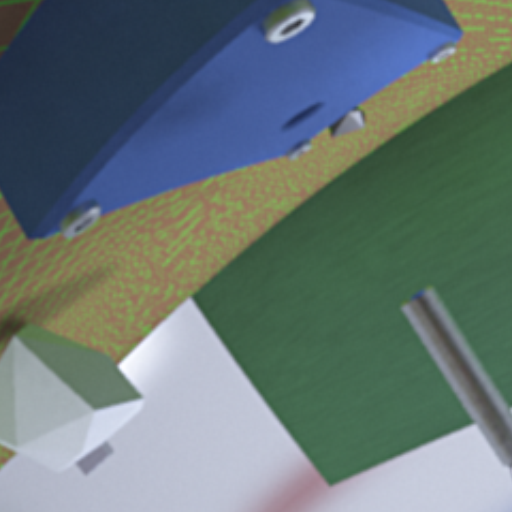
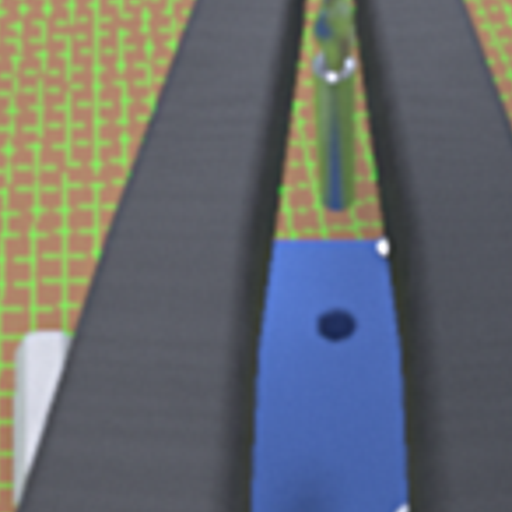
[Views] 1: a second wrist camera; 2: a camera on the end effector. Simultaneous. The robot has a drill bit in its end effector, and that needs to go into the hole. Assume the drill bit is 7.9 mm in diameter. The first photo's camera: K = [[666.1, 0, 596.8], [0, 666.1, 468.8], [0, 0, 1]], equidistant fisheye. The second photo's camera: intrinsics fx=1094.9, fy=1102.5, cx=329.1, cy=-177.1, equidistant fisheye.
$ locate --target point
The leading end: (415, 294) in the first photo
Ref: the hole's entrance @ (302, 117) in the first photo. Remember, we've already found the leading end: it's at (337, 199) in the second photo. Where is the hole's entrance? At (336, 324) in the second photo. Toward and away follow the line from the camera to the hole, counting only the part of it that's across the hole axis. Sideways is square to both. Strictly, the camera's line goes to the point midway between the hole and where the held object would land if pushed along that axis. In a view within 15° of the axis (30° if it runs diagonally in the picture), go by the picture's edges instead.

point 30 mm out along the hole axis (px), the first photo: (379, 240)
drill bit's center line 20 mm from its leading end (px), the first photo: (466, 375)
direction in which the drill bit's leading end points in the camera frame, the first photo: [-0.48, -0.80, -0.37]
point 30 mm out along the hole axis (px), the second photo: (337, 243)
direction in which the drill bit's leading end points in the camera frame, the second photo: [0.02, 0.84, 0.55]
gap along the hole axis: 43 mm
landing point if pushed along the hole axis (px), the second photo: (336, 322)
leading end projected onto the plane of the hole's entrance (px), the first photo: (303, 116)

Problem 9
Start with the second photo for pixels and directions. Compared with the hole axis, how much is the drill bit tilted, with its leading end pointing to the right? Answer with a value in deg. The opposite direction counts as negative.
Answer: 1

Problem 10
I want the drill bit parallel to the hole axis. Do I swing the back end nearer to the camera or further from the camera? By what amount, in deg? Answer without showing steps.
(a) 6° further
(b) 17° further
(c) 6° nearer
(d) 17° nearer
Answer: a
